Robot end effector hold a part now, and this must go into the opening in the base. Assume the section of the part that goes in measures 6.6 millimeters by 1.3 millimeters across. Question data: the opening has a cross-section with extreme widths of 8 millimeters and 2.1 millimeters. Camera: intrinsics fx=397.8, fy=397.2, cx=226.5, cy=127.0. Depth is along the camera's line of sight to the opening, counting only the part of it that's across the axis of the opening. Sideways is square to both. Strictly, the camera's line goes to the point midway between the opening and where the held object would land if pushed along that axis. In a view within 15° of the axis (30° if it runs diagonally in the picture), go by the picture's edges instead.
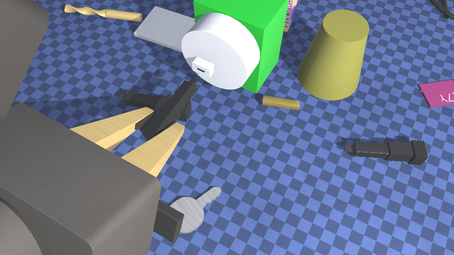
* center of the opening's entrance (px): x=200, y=70
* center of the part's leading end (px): x=195, y=79
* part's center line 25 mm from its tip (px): x=177, y=102
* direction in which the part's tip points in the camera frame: [0.49, -0.73, 0.47]
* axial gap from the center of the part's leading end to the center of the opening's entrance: 9.4 mm
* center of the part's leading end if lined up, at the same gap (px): x=194, y=78
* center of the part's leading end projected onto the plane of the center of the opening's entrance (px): x=202, y=70
